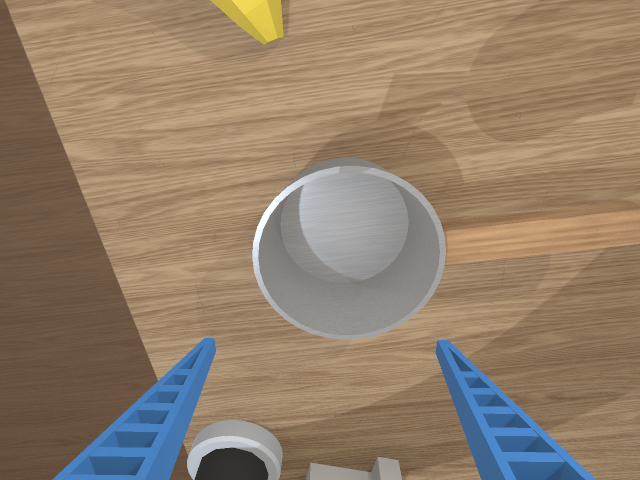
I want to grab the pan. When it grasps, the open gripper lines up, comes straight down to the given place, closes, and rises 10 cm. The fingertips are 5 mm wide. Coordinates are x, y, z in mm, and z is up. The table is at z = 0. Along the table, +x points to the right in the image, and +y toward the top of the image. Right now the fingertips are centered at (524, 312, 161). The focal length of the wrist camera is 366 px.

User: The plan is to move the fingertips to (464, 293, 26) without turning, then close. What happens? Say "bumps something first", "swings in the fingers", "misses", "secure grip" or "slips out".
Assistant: secure grip
